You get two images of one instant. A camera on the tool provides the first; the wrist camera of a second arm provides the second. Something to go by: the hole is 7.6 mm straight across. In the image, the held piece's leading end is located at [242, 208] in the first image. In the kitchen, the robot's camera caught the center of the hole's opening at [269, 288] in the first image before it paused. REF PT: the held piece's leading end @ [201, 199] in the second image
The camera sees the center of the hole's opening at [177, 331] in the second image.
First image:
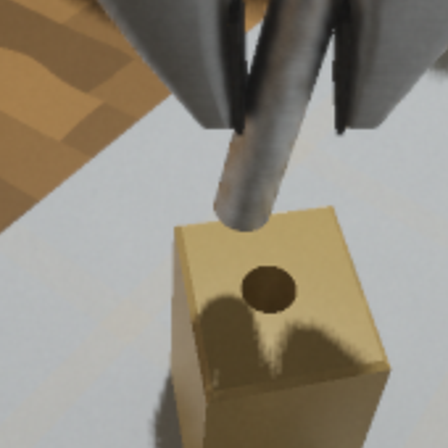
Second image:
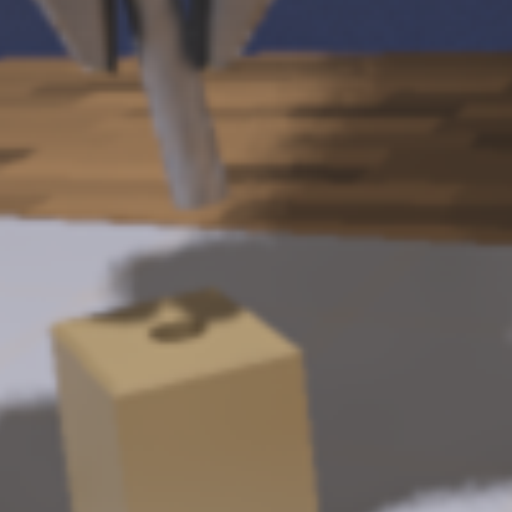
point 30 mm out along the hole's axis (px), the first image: [293, 136]
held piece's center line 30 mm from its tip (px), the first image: [299, 20]
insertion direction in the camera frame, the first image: [-0.11, 0.74, 0.67]
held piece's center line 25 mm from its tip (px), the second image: [154, 7]
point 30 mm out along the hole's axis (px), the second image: [151, 101]
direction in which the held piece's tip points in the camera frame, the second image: [0.24, 0.95, 0.20]
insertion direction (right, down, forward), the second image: [0.12, 0.97, 0.19]
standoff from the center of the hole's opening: 16.7 mm
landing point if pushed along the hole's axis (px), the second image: [215, 326]
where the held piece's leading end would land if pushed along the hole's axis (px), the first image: [233, 286]
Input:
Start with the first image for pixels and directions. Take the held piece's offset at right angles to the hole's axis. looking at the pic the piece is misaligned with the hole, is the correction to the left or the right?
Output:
to the right
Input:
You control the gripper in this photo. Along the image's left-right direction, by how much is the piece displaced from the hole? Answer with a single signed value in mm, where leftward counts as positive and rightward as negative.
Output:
+4.8 mm
